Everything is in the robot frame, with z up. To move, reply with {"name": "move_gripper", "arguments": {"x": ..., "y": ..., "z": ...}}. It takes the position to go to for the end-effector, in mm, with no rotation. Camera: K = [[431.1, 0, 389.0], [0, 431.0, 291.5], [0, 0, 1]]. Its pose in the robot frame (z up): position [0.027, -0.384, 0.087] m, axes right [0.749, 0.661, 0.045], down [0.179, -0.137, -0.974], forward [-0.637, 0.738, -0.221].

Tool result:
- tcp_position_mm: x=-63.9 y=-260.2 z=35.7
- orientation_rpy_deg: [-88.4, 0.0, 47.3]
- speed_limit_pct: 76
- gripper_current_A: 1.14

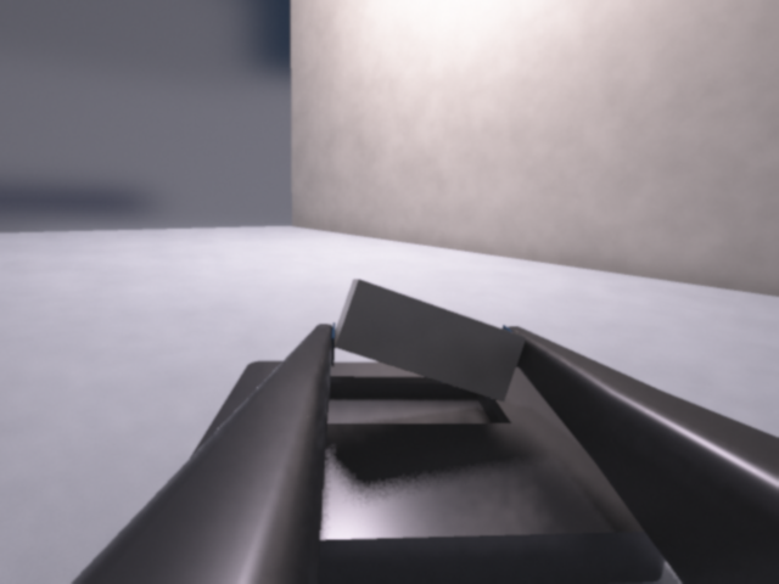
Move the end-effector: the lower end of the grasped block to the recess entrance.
{"name": "move_gripper", "arguments": {"x": -65.6, "y": -259.4, "z": 22.7}}

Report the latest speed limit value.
76%

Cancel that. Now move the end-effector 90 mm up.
{"name": "move_gripper", "arguments": {"x": -63.9, "y": -260.2, "z": 125.7}}
